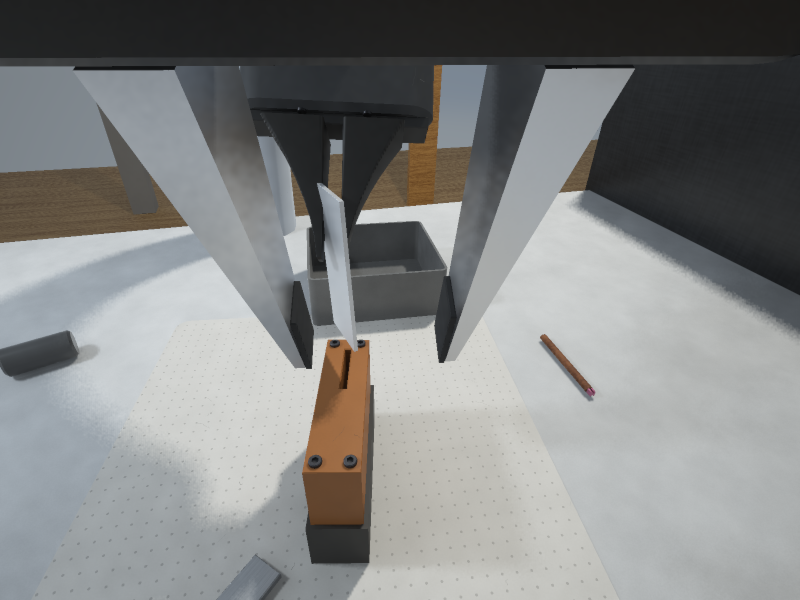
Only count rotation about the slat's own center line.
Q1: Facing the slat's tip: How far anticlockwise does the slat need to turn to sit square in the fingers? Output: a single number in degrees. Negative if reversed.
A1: 27
